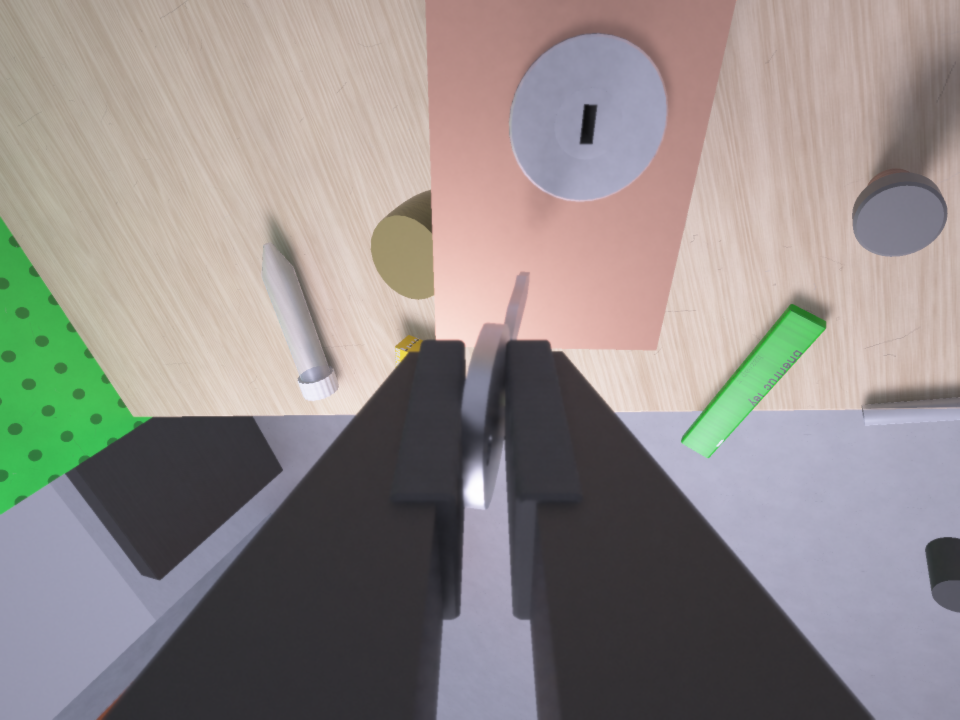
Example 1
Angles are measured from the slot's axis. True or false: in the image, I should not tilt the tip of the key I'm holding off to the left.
False

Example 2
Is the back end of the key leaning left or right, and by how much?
Left, 9.5°

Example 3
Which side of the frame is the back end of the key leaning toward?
Left

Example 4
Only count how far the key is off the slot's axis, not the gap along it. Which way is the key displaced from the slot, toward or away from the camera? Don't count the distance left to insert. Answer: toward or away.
away

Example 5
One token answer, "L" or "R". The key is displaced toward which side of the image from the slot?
L
